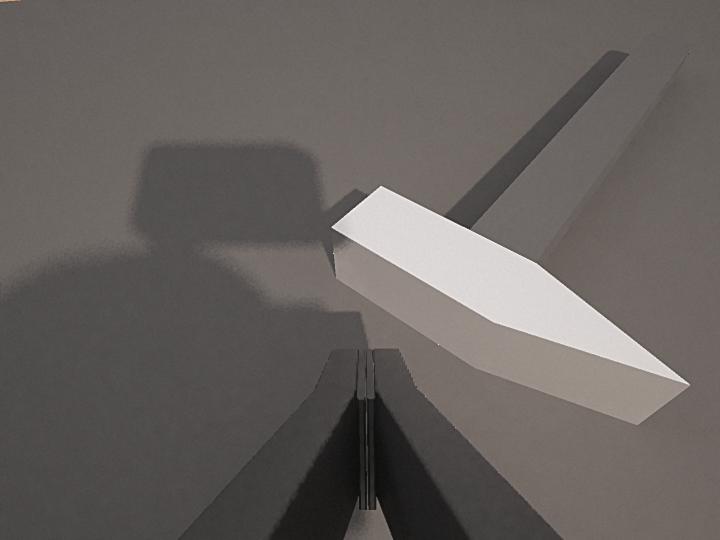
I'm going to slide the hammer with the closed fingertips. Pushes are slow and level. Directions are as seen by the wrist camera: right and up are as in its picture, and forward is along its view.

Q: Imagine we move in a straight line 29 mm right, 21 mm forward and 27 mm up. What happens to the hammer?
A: It slides along with almost no turn.
